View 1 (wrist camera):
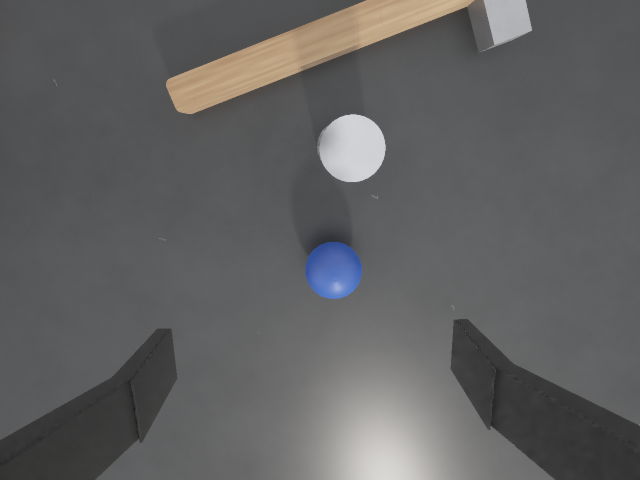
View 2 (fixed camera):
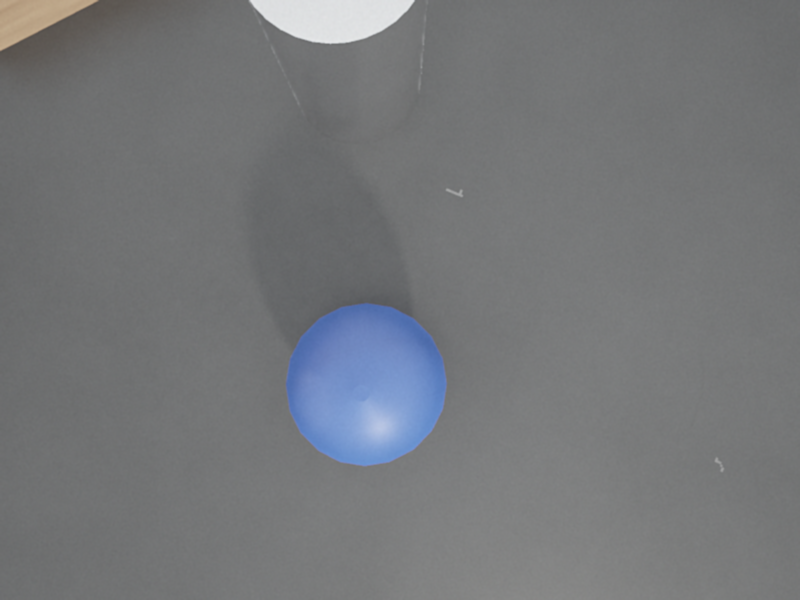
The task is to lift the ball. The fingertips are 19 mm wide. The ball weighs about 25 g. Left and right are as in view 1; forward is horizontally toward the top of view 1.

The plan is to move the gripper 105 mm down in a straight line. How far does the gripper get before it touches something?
All the way
